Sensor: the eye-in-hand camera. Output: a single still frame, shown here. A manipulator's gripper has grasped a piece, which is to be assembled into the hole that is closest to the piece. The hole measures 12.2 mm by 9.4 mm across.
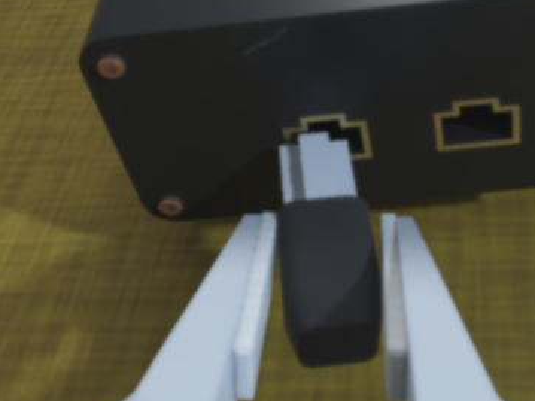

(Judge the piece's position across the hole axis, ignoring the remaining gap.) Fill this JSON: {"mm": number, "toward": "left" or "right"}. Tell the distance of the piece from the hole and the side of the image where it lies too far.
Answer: {"mm": 2, "toward": "left"}

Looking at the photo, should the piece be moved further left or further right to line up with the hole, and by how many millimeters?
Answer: Further right, 2 mm

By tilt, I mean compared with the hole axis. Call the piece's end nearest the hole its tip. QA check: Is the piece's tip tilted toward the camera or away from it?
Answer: The tip is tilted 4° away from the camera.

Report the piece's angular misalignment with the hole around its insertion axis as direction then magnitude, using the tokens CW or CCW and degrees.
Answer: CW 8

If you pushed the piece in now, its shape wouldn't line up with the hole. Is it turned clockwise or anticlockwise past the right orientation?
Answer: It's turned clockwise past it.

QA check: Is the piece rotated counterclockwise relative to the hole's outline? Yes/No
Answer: No

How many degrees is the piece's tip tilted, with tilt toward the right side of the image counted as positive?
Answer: -7°

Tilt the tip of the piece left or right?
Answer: Right

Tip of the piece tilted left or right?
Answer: Left

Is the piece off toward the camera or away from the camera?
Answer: away from the camera

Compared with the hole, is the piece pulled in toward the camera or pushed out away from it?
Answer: Pushed out

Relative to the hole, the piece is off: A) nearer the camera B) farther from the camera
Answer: B
